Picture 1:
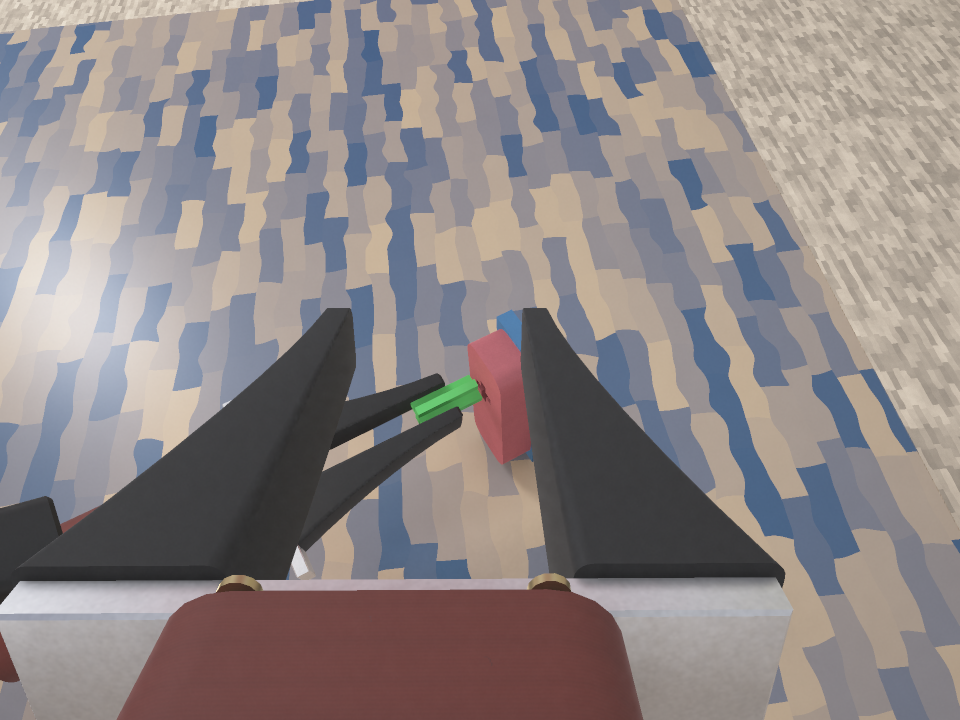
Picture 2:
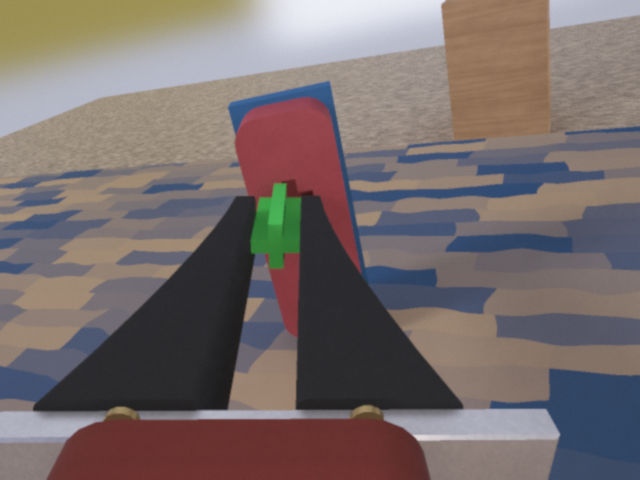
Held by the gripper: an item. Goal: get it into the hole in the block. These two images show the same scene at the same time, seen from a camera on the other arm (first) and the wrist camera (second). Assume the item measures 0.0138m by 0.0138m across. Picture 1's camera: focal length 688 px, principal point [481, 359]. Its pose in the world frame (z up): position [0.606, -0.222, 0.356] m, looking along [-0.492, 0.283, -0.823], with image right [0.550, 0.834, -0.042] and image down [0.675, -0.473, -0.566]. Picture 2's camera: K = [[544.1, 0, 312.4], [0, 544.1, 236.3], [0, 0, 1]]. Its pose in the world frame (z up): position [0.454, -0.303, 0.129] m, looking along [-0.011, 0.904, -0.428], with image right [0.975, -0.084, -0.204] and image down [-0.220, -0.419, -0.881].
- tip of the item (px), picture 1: [475, 387]
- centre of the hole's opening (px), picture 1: [483, 391]
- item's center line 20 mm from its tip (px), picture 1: [440, 404]
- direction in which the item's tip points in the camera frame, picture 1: [0.87, -0.42, 0.25]
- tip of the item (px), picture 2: [280, 202]
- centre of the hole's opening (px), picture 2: [292, 200]
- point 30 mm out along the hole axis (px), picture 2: [290, 238]
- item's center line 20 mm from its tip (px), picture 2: [277, 227]
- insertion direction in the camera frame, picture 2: [-0.01, -0.43, 0.90]
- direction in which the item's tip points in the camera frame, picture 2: [-0.01, -0.43, 0.90]
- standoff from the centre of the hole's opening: 2.3 mm
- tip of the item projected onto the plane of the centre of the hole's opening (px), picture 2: [281, 200]
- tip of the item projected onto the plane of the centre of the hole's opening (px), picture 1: [479, 385]

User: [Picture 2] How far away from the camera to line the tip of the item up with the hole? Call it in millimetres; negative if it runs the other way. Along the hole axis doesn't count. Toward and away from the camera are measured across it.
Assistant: -0.4

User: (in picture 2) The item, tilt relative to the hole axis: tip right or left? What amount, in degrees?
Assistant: 0°

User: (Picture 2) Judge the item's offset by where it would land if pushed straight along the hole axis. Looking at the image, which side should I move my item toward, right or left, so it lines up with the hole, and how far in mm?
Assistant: Right, 4.0 mm

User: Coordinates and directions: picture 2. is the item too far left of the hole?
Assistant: yes

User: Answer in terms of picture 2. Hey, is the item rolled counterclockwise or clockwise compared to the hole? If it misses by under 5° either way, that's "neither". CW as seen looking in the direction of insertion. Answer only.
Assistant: clockwise

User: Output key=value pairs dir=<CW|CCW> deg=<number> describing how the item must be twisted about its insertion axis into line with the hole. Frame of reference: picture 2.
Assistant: dir=CCW deg=12

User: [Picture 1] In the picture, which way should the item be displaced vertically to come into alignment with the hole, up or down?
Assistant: Down

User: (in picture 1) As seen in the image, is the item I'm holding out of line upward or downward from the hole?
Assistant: upward
